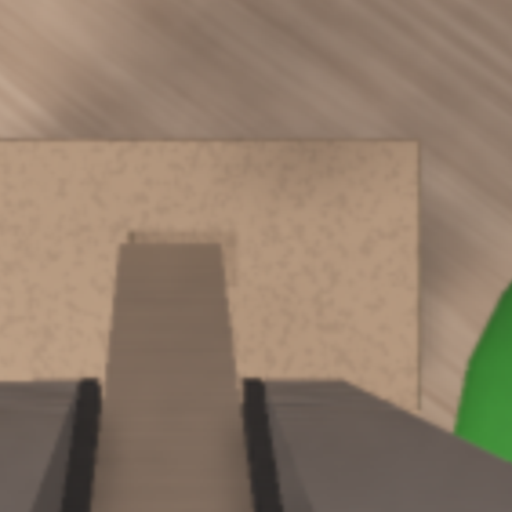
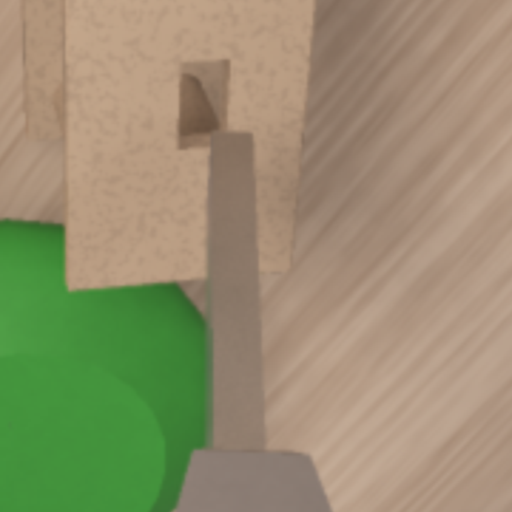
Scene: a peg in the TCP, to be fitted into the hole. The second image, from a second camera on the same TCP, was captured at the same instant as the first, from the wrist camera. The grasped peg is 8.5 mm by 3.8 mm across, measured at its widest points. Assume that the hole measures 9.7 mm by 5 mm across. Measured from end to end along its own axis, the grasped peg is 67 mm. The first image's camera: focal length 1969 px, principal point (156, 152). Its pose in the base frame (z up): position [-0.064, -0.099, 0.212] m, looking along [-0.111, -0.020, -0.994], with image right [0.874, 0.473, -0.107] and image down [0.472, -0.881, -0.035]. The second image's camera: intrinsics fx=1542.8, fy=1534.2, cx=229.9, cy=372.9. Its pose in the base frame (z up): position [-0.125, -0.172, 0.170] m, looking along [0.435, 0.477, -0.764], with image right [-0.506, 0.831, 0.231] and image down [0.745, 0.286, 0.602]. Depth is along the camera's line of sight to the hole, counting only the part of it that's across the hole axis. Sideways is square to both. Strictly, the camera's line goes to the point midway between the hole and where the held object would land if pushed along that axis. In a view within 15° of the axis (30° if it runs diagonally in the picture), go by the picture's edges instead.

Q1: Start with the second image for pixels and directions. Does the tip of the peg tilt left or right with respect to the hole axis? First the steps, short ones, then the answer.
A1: Tip at (229, 169)
30 mm back along its center line: (233, 392)
If it were straight, that would be at (317, 360)
The difference has a component of 89.9 px left
At about 12.73 px/mm, that's 89.9 / 12.73 = 7.1 mm
Its back end leans asin(7.1 / 30) = 14° that way, so its tip points right
Answer: Right
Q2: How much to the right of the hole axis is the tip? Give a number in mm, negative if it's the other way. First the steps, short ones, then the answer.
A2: Tip at (229, 169), hole at (203, 105)
Gap along the axis ≈ 12.5 mm
Pushed straight in, it lands at (200, 106)
Its miss has a component of 3.5 px left
Scale that way ≈ 10.09 px/mm
Offset = 3.5 / 10.09 = 0.3 mm
Answer: -0.3
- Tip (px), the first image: (170, 265)
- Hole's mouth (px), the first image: (183, 258)
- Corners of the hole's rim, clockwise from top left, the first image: (129, 230), (237, 231), (237, 287), (129, 286)
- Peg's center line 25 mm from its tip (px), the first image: (170, 348)
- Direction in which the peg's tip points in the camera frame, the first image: [0.01, -0.18, 0.98]
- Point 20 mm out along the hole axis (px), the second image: (252, 209)
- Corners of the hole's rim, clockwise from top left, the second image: (180, 62), (230, 59), (225, 146), (177, 149)
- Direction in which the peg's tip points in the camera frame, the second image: [-0.01, -0.69, 0.73]
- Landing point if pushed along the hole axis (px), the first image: (184, 262)
